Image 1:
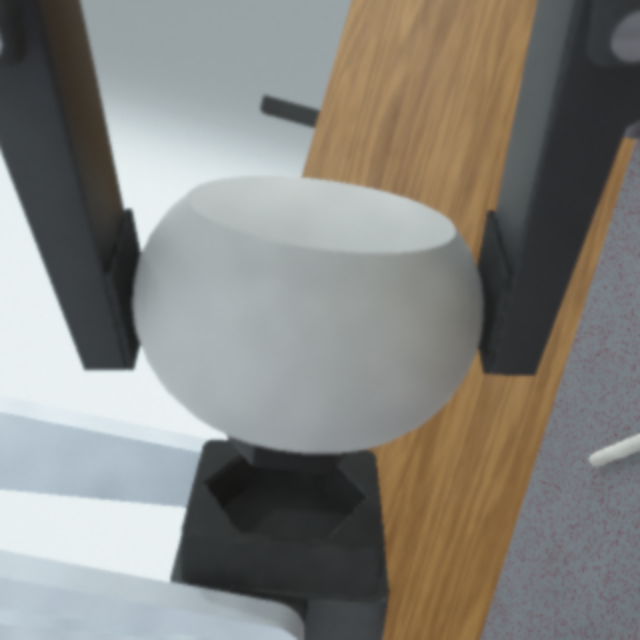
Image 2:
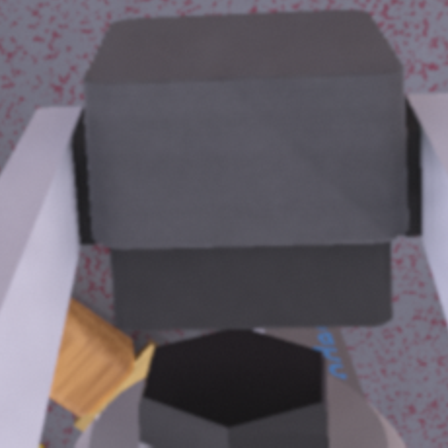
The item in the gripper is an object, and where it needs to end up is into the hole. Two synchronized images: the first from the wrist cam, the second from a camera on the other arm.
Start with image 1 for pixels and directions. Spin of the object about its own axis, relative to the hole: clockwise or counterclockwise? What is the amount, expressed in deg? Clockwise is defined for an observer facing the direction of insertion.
counterclockwise, 4 deg
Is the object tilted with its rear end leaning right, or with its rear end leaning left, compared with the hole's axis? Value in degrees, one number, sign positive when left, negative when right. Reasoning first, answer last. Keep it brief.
Tip at (290, 434)
30 mm back along its center line: (317, 241)
If it were straight, that would be at (303, 239)
The difference has a component of 14.3 px right
At about 7.64 px/mm, that's 14.3 / 7.64 = 1.9 mm
Its rear end leans asin(1.9 / 30) = 4° that way, so its tip points left
=> -4
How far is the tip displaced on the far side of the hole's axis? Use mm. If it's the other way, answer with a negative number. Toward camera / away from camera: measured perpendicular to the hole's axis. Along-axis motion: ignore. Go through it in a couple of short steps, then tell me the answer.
Image 1: tip at (290, 434), hole at (286, 488)
Image 2: tip at (234, 373), hole at (250, 271)
Let g be the gap along the axis, d the offset away from image 1's camera, and s the offset to the right in image 1
s ≈ 0.0 mm
In image 1 it looks 7.7 mm out along the axis: 0.81 g + 0.59 d = 7.7
In image 2 it looks -2.1 mm across the axis (right is positive): 1.0 d = -2.1
Solving: g = 11.0 mm, d = -2.1 mm
=> -2.1
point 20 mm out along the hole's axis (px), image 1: (294, 373)
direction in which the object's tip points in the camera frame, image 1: [-0.13, 0.90, 0.41]
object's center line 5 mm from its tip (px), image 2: (236, 416)
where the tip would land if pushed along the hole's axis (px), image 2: (229, 271)
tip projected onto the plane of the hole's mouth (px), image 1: (285, 496)
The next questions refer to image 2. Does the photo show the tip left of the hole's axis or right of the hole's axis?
left
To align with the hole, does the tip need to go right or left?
right
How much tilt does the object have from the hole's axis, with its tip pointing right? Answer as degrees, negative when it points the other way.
0
